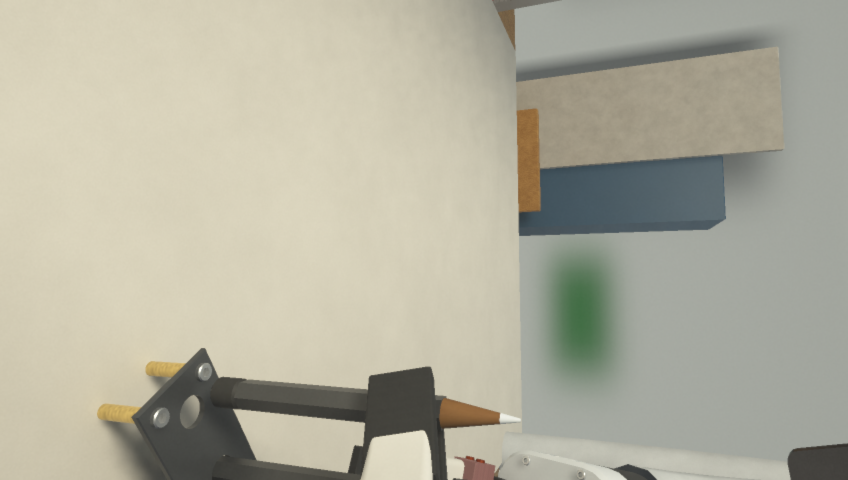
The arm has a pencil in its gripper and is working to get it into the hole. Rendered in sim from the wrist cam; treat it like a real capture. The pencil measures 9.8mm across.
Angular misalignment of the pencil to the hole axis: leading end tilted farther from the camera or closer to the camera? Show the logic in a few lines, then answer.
Leading end at (218, 391)
50 mm back along its center line: (356, 404)
If it were straight, that would be at (353, 403)
The difference has a component of 2.7 px farther from the camera
At about 1.54 px/mm, that's 2.7 / 1.54 = 1.8 mm
Its rear end leans asin(1.8 / 50) = 2° that way, so its leading end points closer to the camera
So: Closer
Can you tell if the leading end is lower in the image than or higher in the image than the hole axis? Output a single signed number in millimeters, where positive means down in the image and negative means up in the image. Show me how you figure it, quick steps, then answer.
Leading end at (218, 391), hole at (192, 411)
Gap along the axis ≈ 6.2 mm
Pushed straight in, it lands at (203, 390)
Its miss has a component of 22.3 px up in the image
Scale that way ≈ 3.24 px/mm
Offset = 22.3 / 3.24 = 6.9 mm
So: -6.9
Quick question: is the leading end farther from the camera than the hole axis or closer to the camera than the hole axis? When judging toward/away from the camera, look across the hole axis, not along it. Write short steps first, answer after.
Leading end at (218, 391), hole at (192, 411)
Gap along the axis ≈ 6.2 mm
Pushed straight in, it lands at (203, 390)
Its miss has a component of 6.2 px farther from the camera
Scale that way ≈ 2.18 px/mm
Offset = 6.2 / 2.18 = 2.8 mm
So: Farther
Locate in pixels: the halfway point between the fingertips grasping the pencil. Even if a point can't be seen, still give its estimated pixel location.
(406, 395)
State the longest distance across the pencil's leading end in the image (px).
25 px
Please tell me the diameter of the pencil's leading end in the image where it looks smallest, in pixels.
15 px
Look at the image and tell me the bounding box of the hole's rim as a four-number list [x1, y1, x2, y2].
[180, 394, 204, 428]
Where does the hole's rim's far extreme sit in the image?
(204, 412)
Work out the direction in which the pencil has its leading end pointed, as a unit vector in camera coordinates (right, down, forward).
[-0.95, 0.01, 0.32]
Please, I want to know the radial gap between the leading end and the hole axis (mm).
7.5 mm
